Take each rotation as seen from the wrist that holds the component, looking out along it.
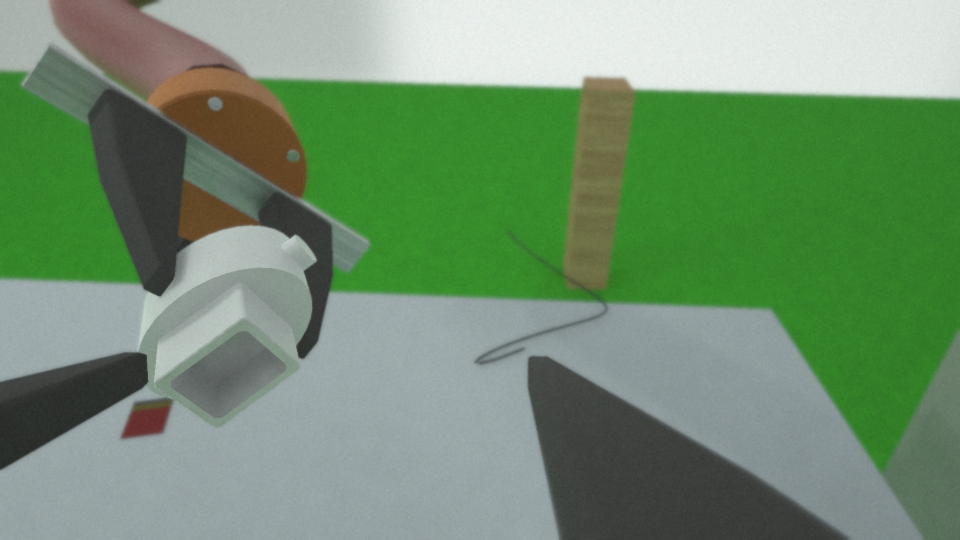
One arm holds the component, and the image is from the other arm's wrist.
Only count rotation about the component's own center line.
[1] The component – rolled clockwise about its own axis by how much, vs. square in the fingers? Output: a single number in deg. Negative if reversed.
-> -17
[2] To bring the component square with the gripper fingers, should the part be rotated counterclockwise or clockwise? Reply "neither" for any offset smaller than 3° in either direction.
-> clockwise
